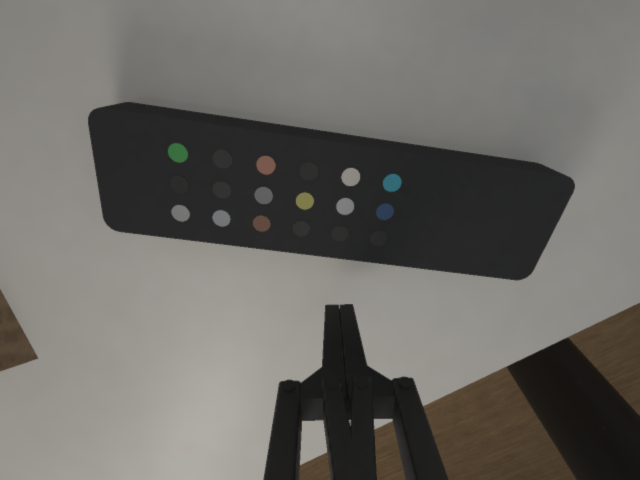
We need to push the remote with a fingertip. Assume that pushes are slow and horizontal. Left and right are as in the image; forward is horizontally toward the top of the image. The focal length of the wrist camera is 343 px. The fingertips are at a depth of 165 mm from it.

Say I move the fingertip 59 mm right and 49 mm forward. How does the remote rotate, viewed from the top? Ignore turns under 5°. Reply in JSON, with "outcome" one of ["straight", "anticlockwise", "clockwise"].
{"outcome": "anticlockwise"}
